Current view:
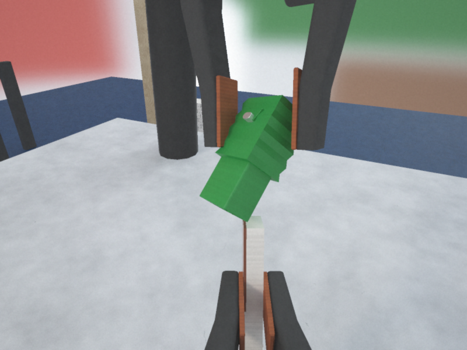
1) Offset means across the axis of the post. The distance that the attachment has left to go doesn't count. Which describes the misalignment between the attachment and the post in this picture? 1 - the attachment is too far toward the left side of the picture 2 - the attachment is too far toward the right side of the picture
1
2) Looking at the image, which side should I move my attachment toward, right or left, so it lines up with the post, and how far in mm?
Right, 14 mm
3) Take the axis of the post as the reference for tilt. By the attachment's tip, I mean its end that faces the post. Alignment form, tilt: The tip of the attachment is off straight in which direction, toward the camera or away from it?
The tip is off straight by 17.8° toward the camera.
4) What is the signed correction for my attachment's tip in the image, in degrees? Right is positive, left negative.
28.6°
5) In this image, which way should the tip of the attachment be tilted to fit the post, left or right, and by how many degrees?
Right, 28.6 degrees
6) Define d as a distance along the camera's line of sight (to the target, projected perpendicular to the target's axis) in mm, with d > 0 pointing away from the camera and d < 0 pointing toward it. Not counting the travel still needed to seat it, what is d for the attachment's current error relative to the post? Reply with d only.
-2
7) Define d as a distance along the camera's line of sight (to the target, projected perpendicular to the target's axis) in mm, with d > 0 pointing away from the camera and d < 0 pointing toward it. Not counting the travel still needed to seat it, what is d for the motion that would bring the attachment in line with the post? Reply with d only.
2
